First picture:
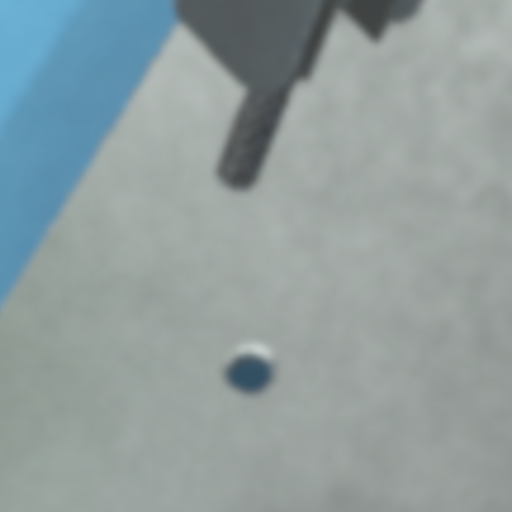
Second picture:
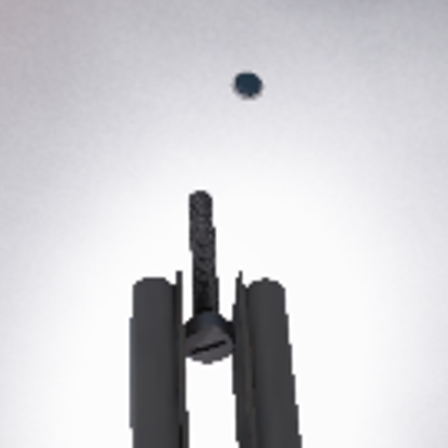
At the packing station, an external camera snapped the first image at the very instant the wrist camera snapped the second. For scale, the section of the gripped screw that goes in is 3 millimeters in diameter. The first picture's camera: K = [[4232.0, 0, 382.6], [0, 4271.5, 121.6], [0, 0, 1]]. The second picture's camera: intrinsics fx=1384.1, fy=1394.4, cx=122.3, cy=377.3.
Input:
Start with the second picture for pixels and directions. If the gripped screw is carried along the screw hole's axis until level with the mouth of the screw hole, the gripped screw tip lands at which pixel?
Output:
(243, 83)
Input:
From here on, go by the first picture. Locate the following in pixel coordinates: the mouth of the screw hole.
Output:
(249, 369)
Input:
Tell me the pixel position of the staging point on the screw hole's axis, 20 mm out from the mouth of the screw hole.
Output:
(246, 219)
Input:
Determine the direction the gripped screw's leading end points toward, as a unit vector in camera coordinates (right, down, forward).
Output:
[-0.26, 0.62, 0.74]
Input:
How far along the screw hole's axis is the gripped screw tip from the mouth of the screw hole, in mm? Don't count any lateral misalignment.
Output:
26 mm
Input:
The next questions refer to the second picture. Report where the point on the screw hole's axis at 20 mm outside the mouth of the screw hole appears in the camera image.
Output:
(215, 173)
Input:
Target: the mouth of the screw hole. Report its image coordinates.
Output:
(247, 86)
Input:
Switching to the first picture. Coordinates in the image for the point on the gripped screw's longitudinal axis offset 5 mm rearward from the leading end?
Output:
(254, 129)
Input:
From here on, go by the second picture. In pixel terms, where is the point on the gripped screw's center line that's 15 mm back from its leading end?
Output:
(205, 293)
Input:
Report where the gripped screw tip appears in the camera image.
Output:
(200, 199)
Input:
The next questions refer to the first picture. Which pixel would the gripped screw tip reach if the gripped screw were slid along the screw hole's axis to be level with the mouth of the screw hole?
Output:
(241, 371)
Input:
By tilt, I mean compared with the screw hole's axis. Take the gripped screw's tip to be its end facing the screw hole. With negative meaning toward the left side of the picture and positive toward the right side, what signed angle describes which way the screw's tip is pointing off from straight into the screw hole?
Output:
-15°
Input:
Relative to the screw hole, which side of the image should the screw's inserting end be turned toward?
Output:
Right
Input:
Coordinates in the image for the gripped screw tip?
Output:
(236, 175)
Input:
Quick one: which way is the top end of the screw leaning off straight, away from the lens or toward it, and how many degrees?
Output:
Away from the lens, 5°
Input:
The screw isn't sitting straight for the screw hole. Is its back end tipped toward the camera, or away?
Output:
Away
